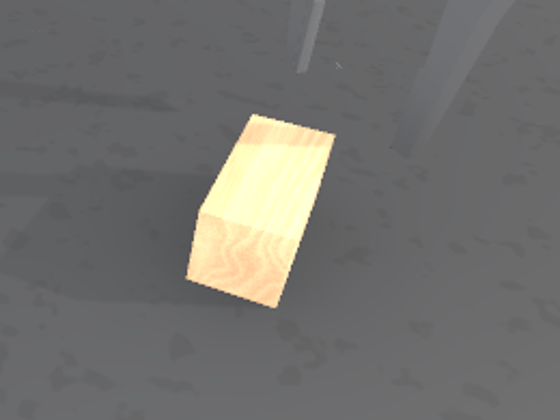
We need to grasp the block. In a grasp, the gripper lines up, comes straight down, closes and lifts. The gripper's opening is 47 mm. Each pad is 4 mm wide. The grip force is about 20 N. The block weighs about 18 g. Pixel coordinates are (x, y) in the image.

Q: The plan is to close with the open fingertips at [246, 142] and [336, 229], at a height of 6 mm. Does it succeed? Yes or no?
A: No
